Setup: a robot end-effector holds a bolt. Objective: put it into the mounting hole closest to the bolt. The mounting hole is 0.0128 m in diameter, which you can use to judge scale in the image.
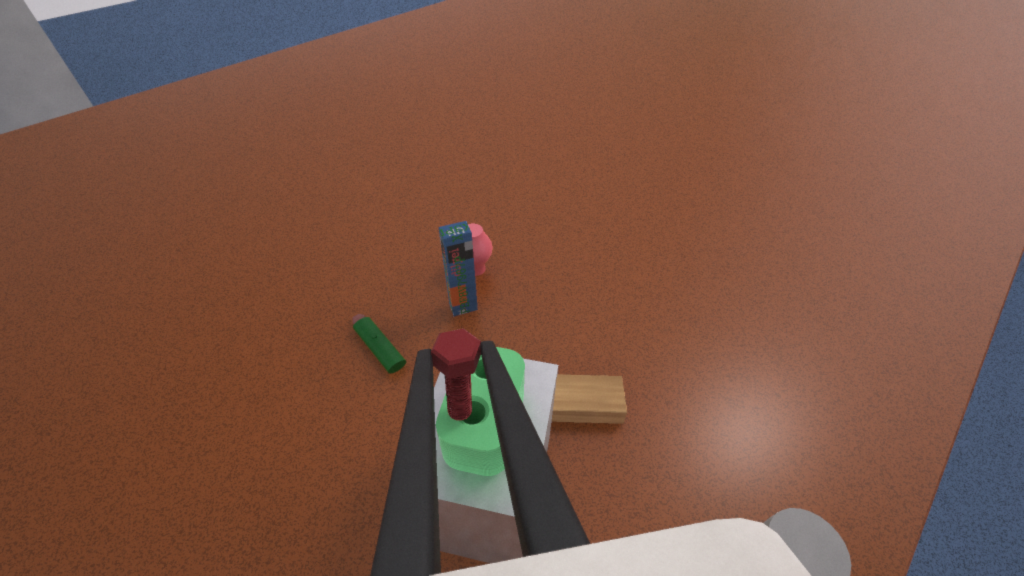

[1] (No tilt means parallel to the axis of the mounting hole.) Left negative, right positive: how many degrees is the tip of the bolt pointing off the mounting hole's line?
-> -3°
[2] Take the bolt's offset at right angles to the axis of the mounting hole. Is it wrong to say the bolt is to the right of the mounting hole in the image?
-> Yes
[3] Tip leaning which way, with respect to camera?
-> Toward the camera.
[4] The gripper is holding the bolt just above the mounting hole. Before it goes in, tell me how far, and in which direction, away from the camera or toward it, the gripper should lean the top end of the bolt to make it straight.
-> 5 degrees, toward the camera
